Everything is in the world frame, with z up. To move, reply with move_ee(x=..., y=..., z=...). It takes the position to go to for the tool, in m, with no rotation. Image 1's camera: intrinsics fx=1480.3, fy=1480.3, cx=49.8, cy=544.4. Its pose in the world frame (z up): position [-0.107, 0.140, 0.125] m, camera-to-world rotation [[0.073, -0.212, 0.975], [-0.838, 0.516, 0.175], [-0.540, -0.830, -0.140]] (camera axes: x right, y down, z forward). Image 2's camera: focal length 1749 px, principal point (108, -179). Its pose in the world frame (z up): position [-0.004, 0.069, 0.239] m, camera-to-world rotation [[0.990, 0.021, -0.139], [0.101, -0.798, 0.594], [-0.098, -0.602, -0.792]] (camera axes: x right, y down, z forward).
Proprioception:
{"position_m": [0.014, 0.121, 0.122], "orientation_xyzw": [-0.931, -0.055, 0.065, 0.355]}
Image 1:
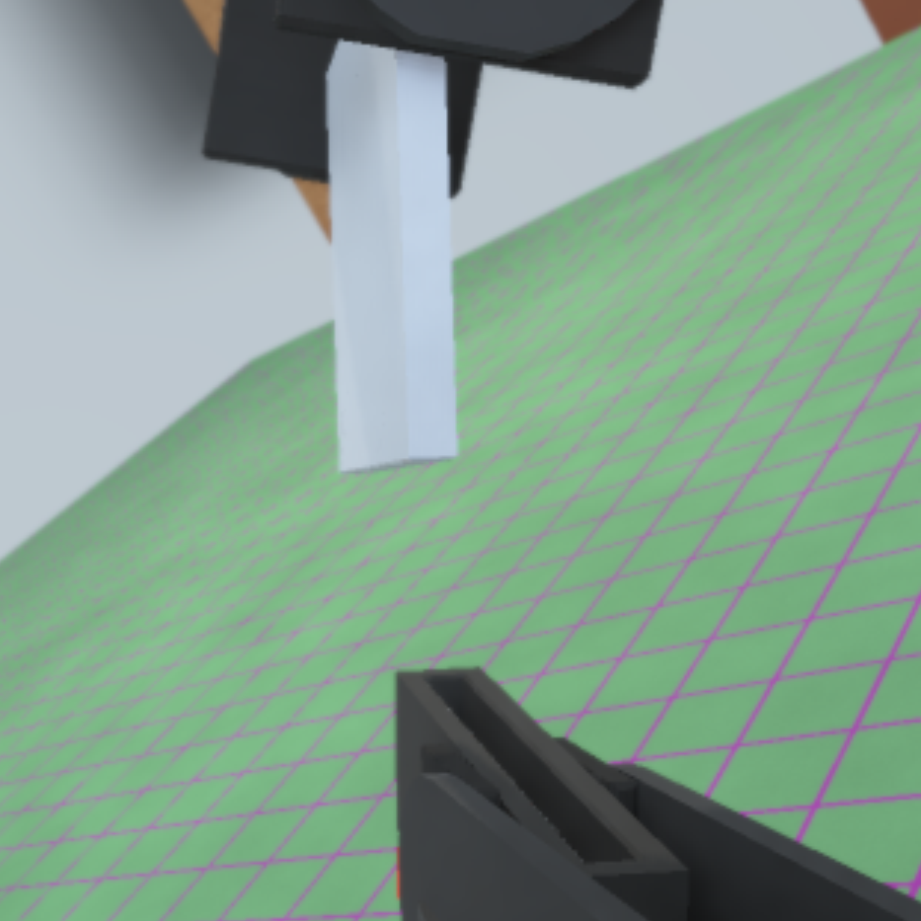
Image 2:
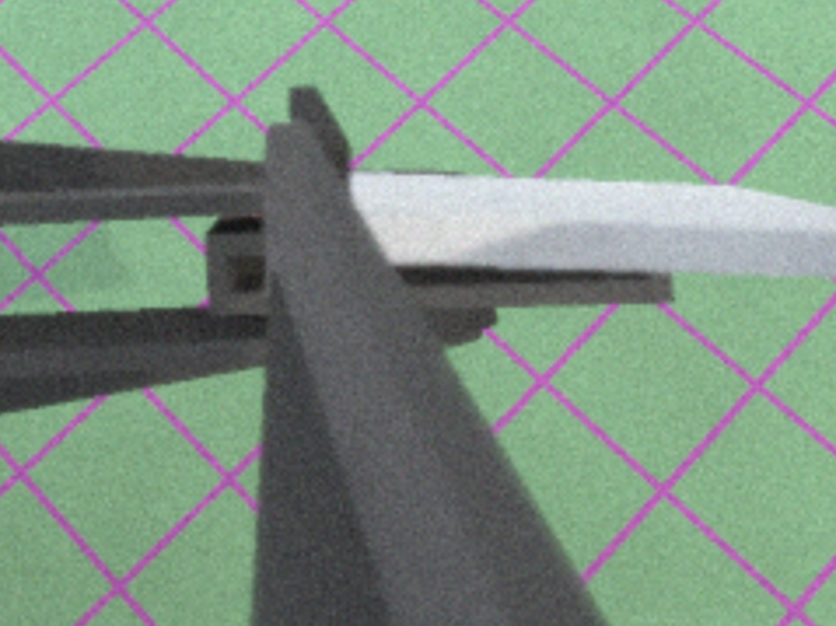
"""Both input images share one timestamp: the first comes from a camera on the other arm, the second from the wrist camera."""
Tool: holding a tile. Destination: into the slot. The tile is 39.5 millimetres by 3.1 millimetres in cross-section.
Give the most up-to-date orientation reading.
[-0.931, -0.055, 0.065, 0.355]
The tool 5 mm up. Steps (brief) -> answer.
Now at [0.014, 0.121, 0.122]
Move by [0.000, 0.000, 0.005]
x: 0.014 + 0.000 = 0.014
y: 0.121 + 0.000 = 0.121
z: 0.122 + 0.005 = 0.127
Answer: move_ee(x=0.014, y=0.121, z=0.127)
